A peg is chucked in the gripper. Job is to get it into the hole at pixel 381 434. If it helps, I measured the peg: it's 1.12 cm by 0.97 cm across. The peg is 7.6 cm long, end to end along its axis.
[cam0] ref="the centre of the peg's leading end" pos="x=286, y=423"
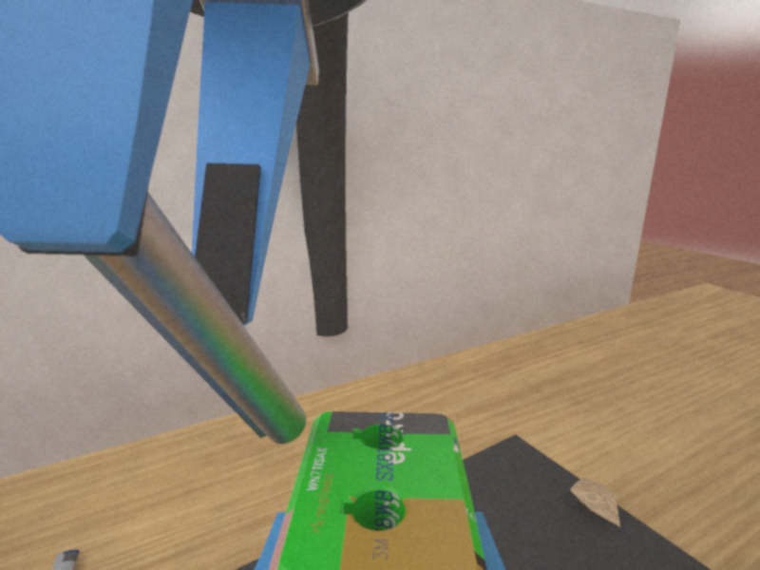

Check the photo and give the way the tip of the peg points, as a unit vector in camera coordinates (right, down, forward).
[0.19, 0.65, 0.73]
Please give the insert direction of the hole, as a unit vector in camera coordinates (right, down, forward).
[-0.01, 0.96, 0.28]
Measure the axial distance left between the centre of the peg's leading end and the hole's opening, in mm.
2.8 mm
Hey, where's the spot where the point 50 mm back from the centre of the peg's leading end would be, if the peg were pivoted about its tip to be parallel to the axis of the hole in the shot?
x=273, y=204
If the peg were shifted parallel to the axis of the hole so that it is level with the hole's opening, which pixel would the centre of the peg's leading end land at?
x=287, y=434
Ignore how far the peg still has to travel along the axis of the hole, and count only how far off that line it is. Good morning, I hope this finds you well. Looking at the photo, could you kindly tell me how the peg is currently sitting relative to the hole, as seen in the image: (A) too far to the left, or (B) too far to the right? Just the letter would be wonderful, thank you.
A
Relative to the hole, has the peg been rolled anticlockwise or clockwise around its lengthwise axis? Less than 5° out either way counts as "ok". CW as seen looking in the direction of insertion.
anticlockwise
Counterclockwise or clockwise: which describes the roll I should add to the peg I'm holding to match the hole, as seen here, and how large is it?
Clockwise, 16°.
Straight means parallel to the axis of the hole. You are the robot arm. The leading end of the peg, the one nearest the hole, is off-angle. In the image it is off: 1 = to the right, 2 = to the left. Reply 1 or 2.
1
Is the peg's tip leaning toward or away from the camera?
It's leaning away from the camera.
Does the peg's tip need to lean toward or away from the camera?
It needs to lean toward the camera.
